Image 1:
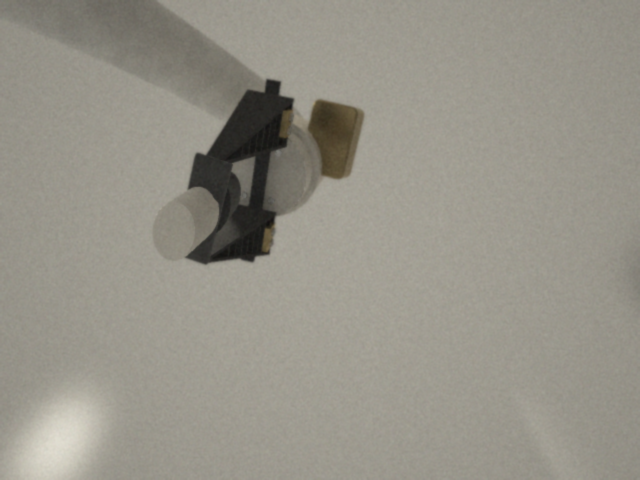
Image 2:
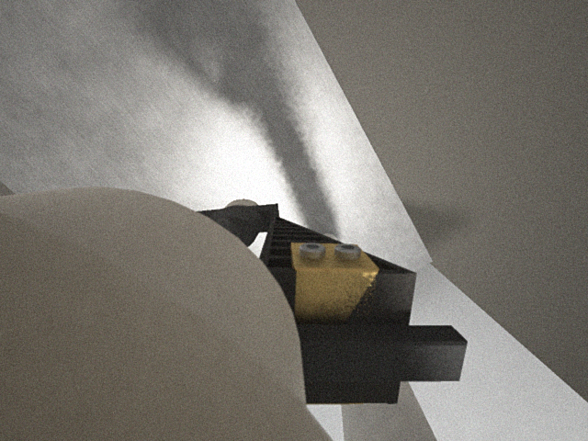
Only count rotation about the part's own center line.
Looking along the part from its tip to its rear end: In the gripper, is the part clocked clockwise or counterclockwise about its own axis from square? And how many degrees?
clockwise, 7°
